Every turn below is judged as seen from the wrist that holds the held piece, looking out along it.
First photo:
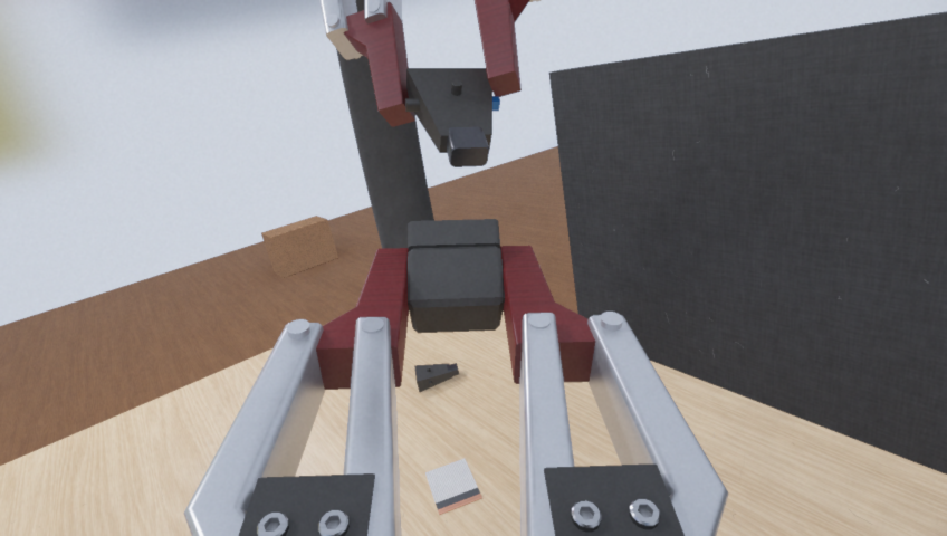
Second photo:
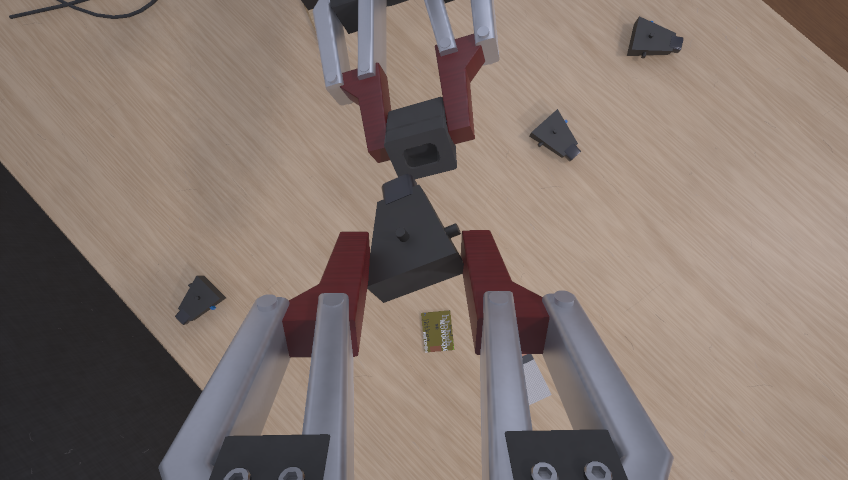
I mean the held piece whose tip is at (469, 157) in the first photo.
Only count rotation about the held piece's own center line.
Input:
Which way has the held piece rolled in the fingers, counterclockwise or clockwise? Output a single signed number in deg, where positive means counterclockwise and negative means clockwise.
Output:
23

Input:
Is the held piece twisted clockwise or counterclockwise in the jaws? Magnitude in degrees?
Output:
counterclockwise, 23 deg
